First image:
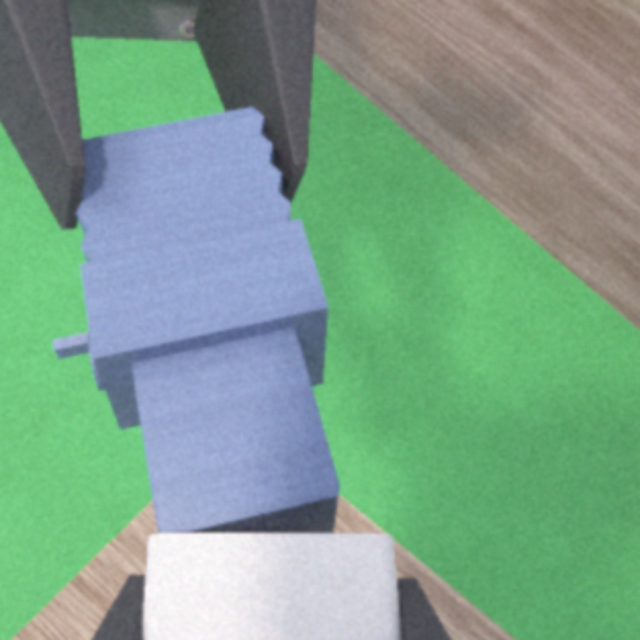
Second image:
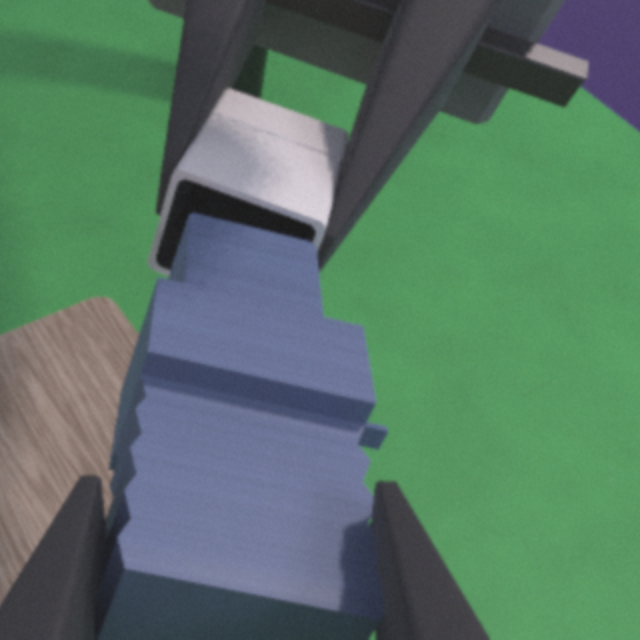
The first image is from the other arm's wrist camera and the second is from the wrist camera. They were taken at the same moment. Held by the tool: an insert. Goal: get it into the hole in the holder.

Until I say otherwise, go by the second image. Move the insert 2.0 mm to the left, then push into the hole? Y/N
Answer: No. Tilt the insert's rear end 13.1 deg to the left, pivoting on its tip. Then make that move, and push it straight in.
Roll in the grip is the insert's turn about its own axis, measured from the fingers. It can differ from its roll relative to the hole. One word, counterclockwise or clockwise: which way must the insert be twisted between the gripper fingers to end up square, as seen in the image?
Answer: counterclockwise
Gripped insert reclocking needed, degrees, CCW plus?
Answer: +16.3°
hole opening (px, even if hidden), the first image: [270, 557]
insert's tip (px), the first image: [254, 535]
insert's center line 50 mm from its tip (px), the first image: [182, 213]
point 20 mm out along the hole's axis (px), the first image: [269, 399]
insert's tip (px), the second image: [239, 262]
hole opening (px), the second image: [233, 246]
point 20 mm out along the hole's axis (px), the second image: [204, 315]
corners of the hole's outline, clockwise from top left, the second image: [179, 176], [318, 227], [285, 314], [153, 264]
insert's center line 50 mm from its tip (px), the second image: [237, 526]
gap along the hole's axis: 2.7 mm
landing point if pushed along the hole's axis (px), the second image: [243, 253]
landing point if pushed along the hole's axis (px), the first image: [254, 559]
